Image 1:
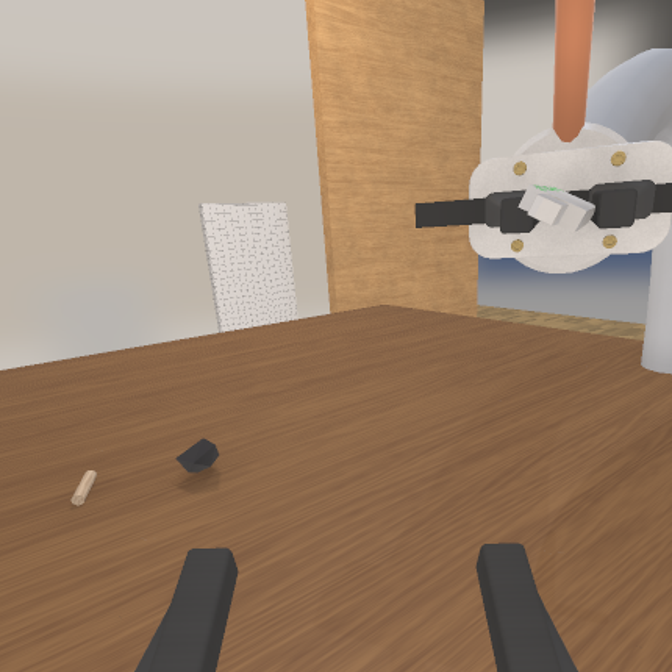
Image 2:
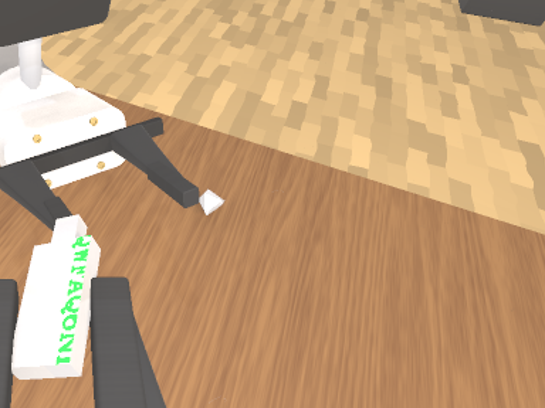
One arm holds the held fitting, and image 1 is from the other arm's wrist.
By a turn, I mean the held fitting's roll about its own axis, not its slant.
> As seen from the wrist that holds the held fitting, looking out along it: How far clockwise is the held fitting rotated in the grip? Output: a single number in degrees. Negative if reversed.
-27
